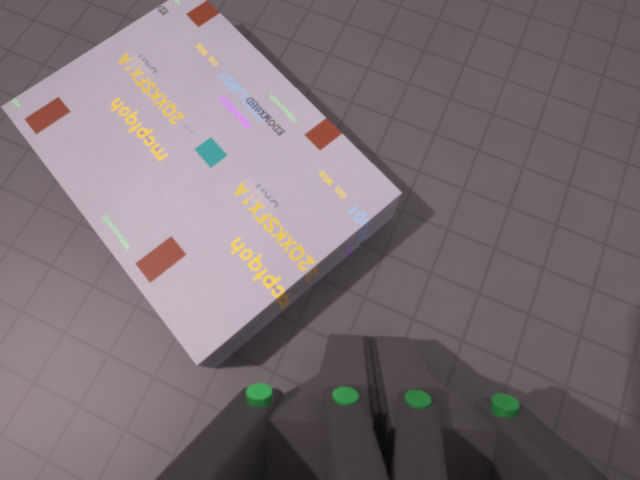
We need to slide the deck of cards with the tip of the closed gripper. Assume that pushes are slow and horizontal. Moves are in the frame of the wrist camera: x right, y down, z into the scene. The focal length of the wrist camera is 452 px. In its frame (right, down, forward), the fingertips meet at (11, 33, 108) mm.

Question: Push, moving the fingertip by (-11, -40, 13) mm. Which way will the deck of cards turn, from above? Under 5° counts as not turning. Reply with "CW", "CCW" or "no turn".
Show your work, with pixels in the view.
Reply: The push goes from (366, 377) to (320, 213).
In the view, it goes mostly up.
The center of mass is at (202, 164).
The push's line passes right of the center of mass.
Pushing up, right of the center of mass, turns it counterclockwise.
Answer: CCW
